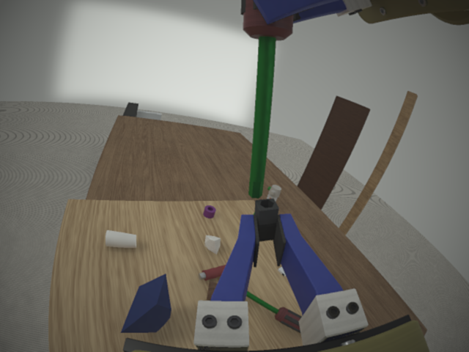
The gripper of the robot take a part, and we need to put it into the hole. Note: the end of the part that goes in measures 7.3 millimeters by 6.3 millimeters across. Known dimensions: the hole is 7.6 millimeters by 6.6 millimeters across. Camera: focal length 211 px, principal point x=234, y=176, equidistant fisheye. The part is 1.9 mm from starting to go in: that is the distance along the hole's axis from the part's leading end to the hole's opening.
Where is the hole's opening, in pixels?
x=267, y=203
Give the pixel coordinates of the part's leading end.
x=255, y=195
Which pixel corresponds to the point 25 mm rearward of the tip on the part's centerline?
x=259, y=150
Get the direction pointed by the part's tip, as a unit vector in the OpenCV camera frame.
[-0.04, 0.88, 0.47]
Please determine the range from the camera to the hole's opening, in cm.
10.8 cm
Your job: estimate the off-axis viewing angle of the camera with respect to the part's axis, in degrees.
57
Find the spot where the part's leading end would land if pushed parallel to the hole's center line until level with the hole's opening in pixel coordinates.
x=255, y=198
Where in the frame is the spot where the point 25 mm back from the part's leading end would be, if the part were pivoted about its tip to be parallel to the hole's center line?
x=257, y=150
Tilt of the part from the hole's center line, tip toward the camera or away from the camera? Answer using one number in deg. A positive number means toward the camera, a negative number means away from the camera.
1
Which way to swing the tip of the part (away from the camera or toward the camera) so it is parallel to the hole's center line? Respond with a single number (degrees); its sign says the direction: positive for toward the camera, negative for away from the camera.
-1
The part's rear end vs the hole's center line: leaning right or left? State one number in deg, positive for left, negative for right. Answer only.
-2
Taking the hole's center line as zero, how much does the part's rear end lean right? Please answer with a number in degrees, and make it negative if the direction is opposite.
2
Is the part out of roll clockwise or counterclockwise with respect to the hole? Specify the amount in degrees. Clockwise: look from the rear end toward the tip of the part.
Unclear from this view: somewhere between 30° clockwise and 1° clockwise. I'd look again from closer, or from another side.
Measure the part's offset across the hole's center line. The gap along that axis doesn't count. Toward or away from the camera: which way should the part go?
Toward the camera
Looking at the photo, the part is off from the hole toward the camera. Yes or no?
No
